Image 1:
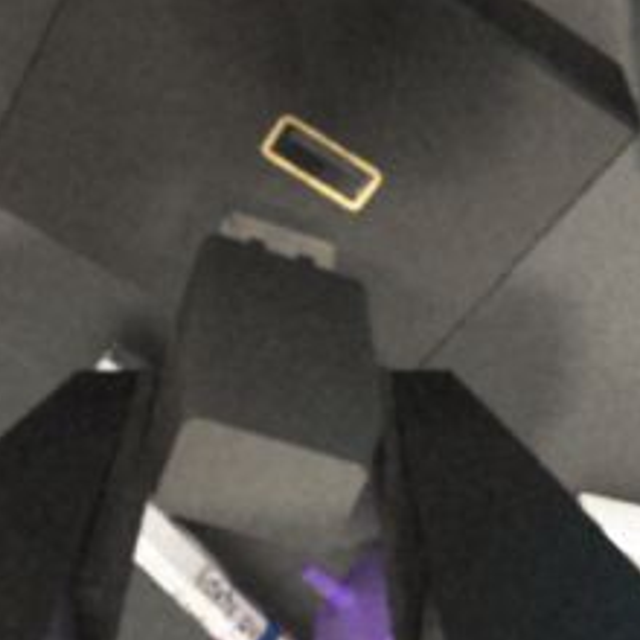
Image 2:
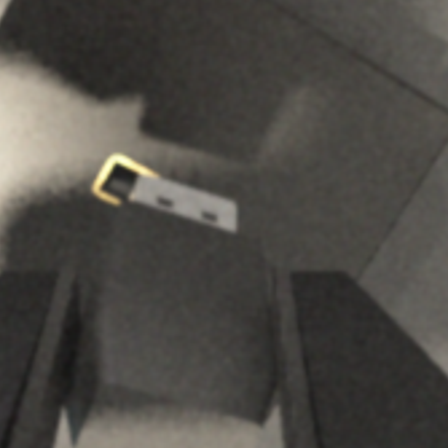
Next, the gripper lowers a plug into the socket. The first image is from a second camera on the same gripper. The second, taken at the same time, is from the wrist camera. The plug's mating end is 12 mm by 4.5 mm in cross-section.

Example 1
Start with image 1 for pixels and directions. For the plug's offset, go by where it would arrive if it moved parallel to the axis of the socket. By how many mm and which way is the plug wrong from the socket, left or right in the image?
1.7 mm left

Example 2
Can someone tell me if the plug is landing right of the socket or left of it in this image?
It's landing left of it.

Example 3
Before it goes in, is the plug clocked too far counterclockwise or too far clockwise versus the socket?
counterclockwise

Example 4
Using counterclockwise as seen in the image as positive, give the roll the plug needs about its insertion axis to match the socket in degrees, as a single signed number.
-11

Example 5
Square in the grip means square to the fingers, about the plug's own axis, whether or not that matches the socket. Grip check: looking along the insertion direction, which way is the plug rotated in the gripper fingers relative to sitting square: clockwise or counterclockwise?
Clockwise

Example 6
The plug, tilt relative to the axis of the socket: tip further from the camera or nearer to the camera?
Further

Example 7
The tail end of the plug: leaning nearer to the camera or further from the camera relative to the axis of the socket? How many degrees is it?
10° nearer

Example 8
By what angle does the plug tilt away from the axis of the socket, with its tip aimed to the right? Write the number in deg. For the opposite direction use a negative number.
-7

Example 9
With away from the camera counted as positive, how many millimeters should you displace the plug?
-4.4 mm

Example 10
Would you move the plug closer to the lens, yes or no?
Yes
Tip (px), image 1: (275, 245)
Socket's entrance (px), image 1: (321, 163)
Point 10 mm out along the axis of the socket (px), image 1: (307, 205)
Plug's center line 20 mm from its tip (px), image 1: (269, 343)
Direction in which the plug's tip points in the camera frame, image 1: [-0.05, -0.39, 0.92]
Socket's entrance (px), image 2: (146, 194)
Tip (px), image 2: (182, 202)
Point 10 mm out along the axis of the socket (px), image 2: (155, 223)
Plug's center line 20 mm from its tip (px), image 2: (176, 300)
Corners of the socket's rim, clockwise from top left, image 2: (115, 158), (195, 199), (177, 229), (96, 190)
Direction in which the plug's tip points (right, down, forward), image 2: [-0.05, -0.39, 0.92]
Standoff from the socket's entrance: 12.8 mm
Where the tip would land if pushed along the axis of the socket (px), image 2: (168, 167)
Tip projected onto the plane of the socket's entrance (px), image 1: (296, 188)
